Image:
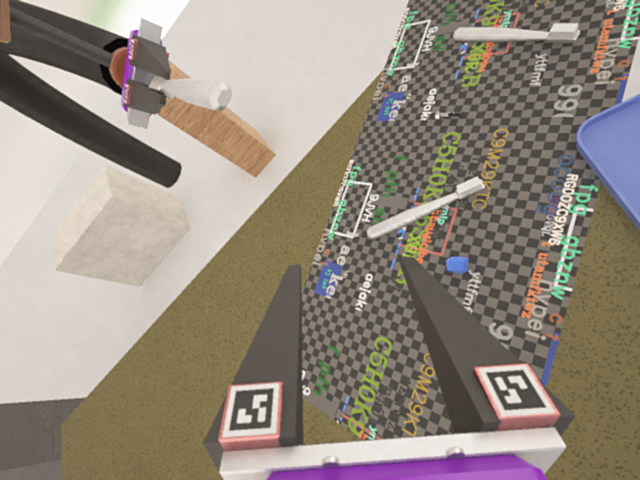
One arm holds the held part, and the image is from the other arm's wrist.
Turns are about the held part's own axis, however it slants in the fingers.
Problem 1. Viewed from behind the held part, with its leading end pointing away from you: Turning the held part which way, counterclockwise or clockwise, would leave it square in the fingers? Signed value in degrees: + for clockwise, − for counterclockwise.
20
